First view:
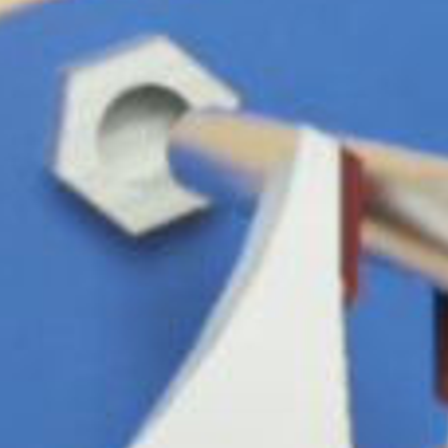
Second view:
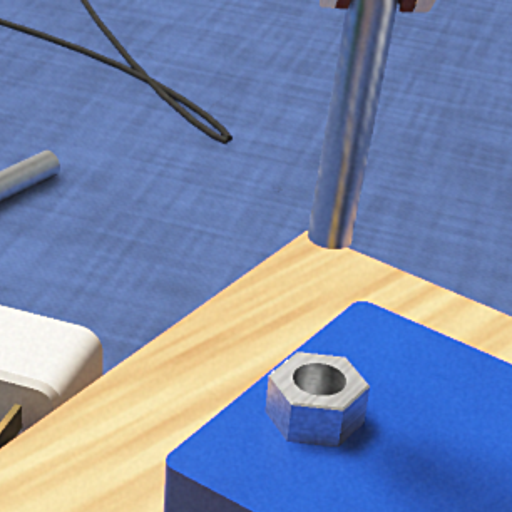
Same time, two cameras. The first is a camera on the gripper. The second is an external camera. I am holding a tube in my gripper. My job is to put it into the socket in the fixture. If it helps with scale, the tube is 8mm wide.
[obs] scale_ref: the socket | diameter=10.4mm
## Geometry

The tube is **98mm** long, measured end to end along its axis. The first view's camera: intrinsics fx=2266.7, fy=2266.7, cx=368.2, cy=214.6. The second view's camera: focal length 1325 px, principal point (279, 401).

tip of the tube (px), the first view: (211, 152)
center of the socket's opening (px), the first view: (149, 136)
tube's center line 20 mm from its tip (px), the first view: (286, 174)
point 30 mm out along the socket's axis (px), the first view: (223, 159)
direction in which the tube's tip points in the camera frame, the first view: [-0.35, -0.11, 0.93]
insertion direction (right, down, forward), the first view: [-0.30, -0.10, 0.95]
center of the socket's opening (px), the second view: (319, 379)
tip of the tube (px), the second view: (329, 237)
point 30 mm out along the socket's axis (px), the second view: (337, 246)
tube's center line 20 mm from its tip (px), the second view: (348, 135)
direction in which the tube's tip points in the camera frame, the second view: [-0.13, 0.79, 0.60]
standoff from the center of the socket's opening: 32 mm
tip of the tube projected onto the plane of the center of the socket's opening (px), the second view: (311, 379)
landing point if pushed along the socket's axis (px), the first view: (135, 128)
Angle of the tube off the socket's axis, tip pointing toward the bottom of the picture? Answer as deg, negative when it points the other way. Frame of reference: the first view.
-1
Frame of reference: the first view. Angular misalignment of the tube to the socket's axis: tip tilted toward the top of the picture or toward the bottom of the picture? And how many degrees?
up, 1°
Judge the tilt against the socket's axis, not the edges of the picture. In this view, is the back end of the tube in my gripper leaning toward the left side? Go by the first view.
No
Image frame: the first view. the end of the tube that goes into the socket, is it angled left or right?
left
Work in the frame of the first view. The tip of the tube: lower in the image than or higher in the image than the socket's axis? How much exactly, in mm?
higher, 1 mm
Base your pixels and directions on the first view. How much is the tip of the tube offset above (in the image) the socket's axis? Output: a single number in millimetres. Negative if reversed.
1
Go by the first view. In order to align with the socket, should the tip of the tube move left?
no
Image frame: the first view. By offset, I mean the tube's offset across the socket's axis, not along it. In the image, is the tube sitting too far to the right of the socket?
No
